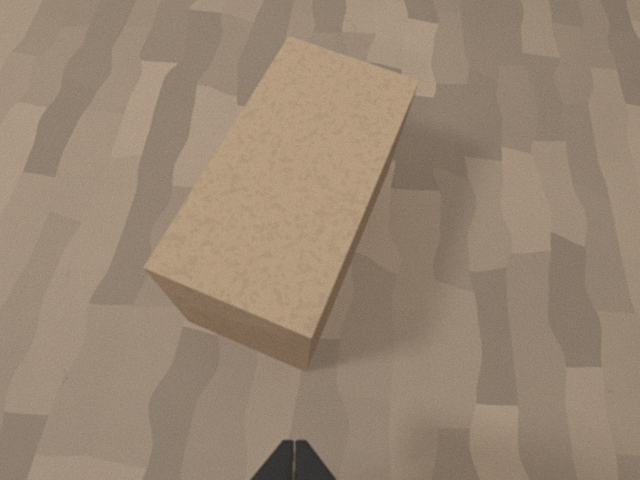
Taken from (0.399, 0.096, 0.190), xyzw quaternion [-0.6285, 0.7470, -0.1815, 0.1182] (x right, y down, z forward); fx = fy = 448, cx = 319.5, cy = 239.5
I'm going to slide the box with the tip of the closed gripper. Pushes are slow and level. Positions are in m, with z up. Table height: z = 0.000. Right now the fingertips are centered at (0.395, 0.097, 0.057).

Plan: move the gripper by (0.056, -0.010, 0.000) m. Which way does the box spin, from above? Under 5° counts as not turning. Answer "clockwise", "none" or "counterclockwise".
none

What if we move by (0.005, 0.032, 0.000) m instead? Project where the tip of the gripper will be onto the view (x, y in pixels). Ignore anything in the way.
(170, 466)

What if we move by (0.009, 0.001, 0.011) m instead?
(284, 425)
